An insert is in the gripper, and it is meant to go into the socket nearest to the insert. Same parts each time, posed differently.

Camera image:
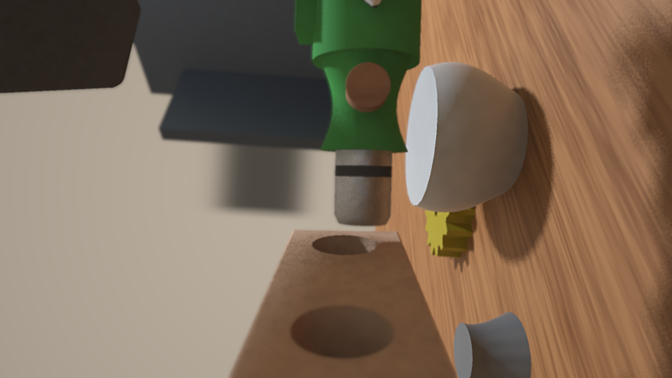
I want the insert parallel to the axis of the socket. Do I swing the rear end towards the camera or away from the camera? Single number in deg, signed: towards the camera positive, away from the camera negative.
+9
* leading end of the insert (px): [362, 223]
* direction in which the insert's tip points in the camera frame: [-0.02, 1.00, 0.04]

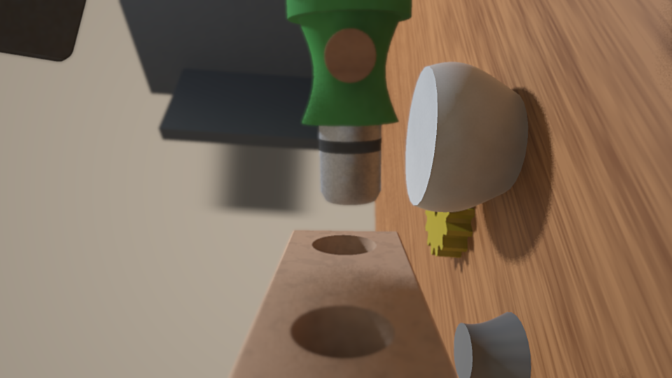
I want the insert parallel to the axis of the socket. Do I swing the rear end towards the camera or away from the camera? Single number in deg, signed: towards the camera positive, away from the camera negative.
-3
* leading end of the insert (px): [350, 198]
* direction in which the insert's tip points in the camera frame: [0.02, 0.97, 0.24]

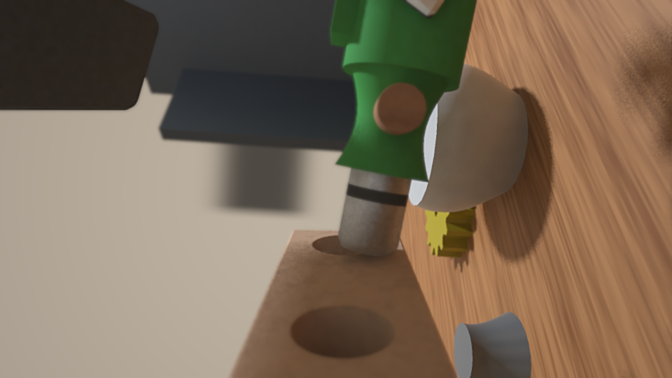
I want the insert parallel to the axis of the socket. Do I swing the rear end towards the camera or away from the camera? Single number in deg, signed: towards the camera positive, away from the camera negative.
+7
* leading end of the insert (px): [366, 249]
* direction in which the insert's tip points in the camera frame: [-0.19, 0.98, 0.08]

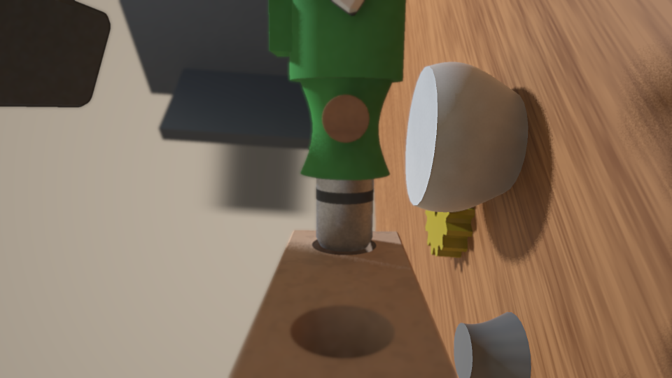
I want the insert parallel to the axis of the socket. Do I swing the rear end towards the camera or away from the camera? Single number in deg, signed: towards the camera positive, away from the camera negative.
0
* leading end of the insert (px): [344, 243]
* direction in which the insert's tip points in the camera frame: [-0.01, 0.98, 0.19]

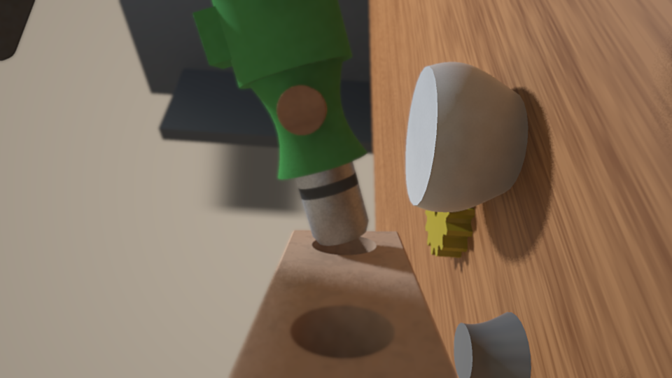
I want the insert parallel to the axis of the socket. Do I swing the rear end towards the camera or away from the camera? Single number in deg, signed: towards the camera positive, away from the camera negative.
-1
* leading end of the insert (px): [342, 235]
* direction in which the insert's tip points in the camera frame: [0.27, 0.94, 0.19]

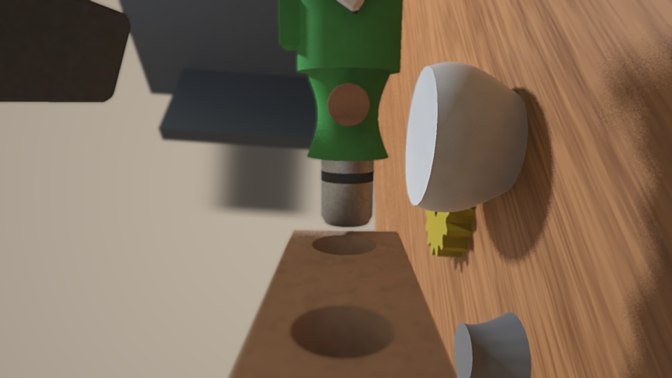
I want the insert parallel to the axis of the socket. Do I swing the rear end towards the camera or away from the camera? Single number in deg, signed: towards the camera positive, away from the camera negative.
0
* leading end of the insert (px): [346, 221]
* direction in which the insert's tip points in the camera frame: [-0.01, 0.98, 0.19]

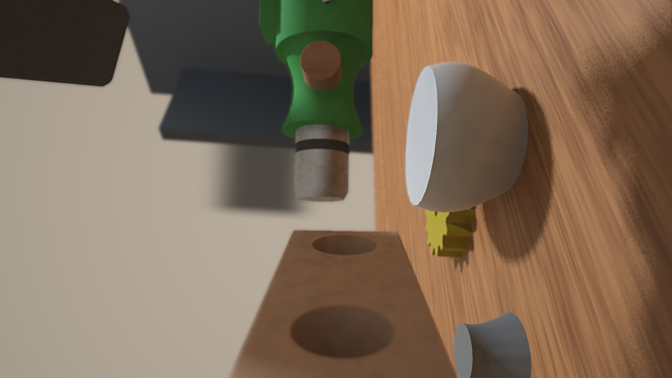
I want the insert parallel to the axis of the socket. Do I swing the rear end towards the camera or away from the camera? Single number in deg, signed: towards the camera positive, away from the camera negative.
+19
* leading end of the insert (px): [321, 199]
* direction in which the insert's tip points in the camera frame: [-0.02, 0.99, -0.14]

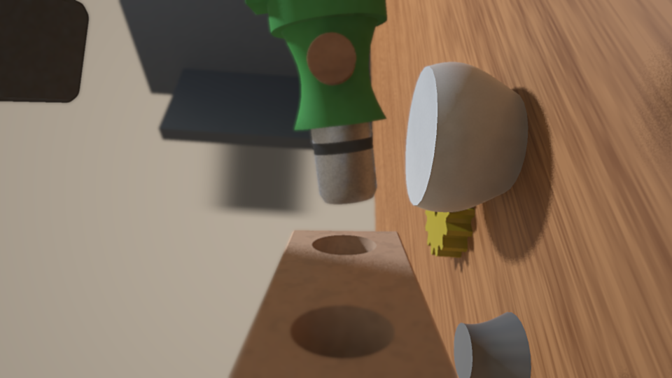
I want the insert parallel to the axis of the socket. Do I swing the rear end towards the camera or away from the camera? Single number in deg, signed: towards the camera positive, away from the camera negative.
0
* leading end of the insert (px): [349, 198]
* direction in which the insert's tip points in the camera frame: [0.12, 0.98, 0.18]
